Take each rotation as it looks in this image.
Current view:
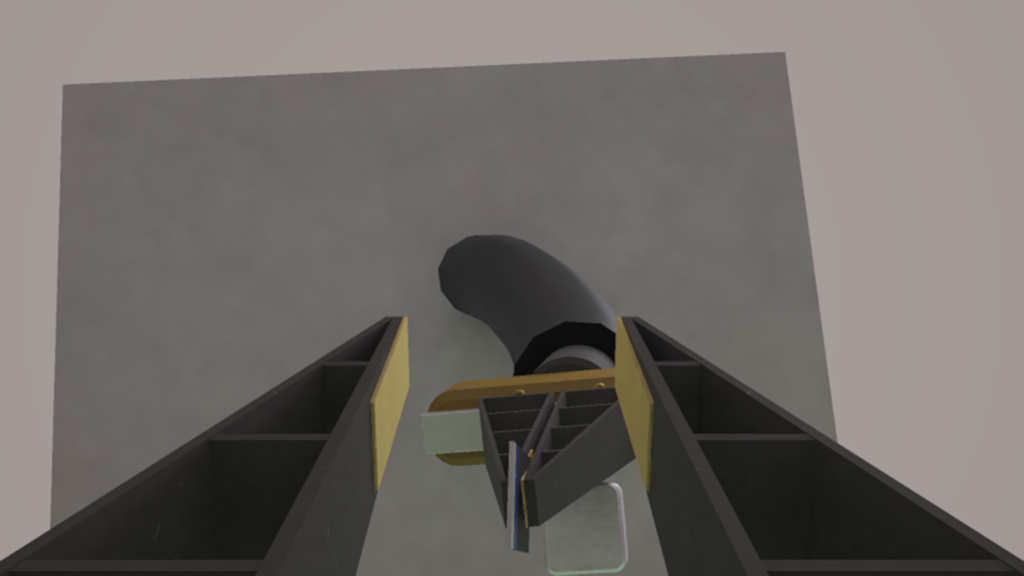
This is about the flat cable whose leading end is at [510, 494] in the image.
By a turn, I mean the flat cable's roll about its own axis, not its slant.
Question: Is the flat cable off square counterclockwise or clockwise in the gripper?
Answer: Clockwise
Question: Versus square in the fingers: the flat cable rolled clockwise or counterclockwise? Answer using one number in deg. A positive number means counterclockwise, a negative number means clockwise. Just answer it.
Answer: -4
